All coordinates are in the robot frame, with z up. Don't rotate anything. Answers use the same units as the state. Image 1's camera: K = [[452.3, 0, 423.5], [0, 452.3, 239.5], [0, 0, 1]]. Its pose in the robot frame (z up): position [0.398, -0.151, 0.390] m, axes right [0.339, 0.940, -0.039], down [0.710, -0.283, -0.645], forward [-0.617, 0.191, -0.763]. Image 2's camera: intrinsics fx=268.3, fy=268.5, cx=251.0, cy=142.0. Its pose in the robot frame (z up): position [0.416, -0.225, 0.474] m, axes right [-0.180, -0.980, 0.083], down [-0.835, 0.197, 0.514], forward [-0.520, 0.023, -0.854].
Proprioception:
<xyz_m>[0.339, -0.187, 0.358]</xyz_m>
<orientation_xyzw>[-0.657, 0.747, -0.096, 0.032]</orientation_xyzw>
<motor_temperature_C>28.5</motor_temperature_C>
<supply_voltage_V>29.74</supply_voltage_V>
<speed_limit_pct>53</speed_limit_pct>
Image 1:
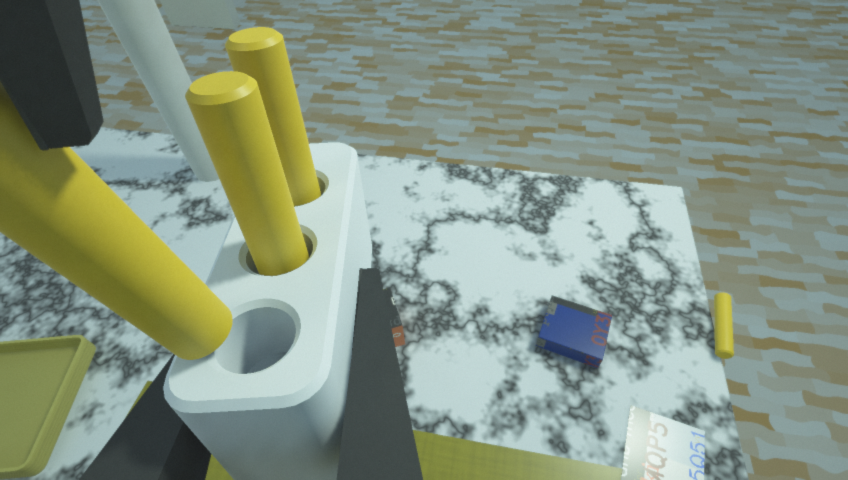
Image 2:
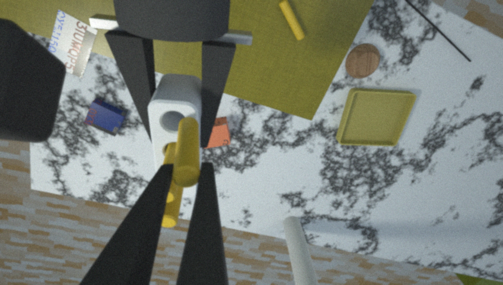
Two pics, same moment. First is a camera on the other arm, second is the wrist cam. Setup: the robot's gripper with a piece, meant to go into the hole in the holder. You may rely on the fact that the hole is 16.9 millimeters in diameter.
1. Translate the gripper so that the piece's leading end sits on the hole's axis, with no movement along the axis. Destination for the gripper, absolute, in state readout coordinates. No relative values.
[0.342, -0.178, 0.358]

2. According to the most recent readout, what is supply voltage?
29.74 V
